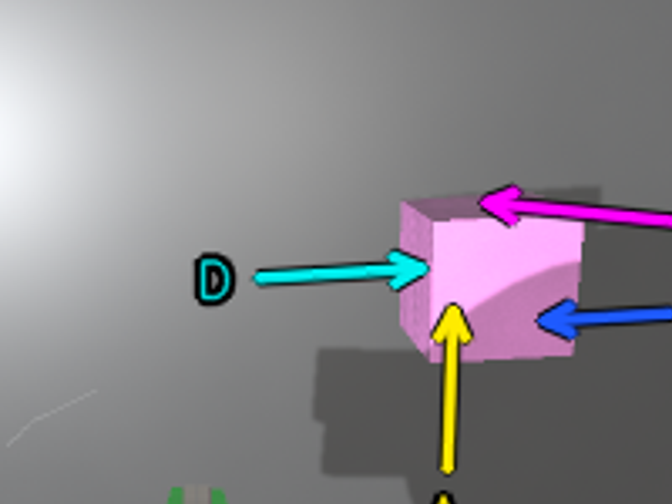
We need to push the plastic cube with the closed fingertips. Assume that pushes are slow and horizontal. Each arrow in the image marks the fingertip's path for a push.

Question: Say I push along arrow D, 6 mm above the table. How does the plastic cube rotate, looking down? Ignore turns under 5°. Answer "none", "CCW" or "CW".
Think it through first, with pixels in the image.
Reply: The push goes from (259, 278) to (420, 268).
In the image, it goes mostly right.
The center of mass is at (482, 273). Projected to the push's height, it's at (469, 264).
The push's line passes through the center of mass.
Pushing right, through the center of mass, slides it with almost no turn.
Answer: none
